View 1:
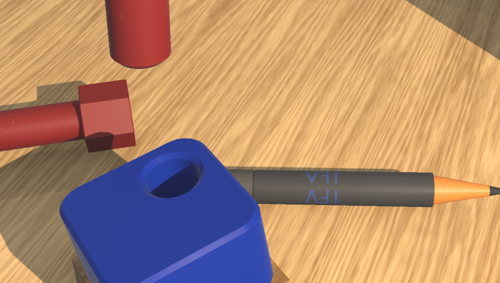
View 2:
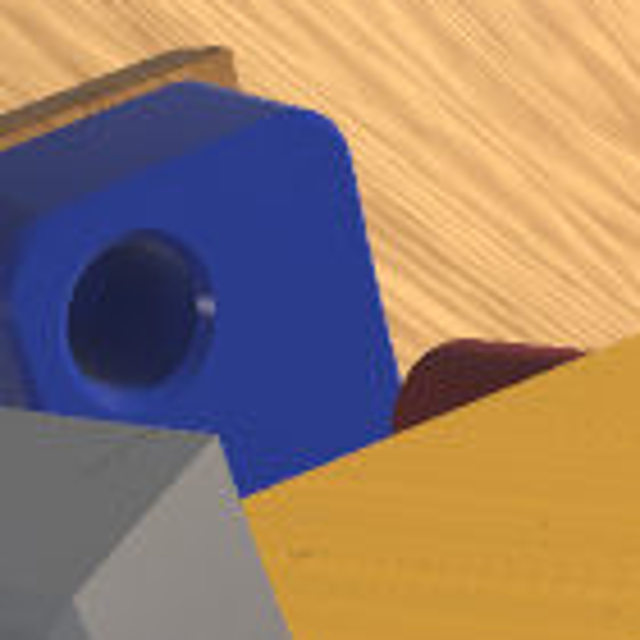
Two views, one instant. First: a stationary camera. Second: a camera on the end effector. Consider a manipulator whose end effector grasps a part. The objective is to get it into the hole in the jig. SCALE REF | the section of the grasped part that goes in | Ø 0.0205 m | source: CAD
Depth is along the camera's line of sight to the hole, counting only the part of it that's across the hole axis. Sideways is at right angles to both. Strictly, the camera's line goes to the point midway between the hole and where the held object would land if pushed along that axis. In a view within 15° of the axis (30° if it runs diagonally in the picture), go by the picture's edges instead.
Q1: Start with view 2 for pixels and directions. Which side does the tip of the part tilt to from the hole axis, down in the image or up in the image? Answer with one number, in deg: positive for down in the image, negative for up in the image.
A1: +8

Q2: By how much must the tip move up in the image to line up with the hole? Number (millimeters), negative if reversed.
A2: -5.3

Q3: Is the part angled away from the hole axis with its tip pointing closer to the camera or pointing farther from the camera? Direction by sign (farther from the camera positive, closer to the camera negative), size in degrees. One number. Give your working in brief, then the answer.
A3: If it were straight, the part would be seen about 45° from end-on
It's seen about 37° from end-on
Its back end leans 45 - 37 = 8° closer to the camera, so its tip points farther from the camera
So: +8

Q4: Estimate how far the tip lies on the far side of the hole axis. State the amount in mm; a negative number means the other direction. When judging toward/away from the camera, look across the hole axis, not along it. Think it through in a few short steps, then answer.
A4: View 2: tip at (454, 428), hole at (140, 322)
View 1: tip at (140, 56), hole at (171, 174)
Let g be the gap along the axis, d the offset away from view 2's camera, and s the offset downward in view 2
s ≈ -5.3 mm
In view 2 it looks 36.9 mm out along the axis: 0.52 g + 0.85 d + 0.02 s = 36.9
In view 1 it looks 41.0 mm out along the axis: 0.75 g - 0.57 d + 0.34 s = 41.0
Solving: g = 61.5 mm, d = 5.9 mm
So: +5.9
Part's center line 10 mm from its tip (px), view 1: (139, 30)
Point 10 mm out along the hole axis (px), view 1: (165, 155)
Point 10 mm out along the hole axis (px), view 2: (173, 340)
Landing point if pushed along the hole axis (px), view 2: (184, 303)
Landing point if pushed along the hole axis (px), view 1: (179, 185)
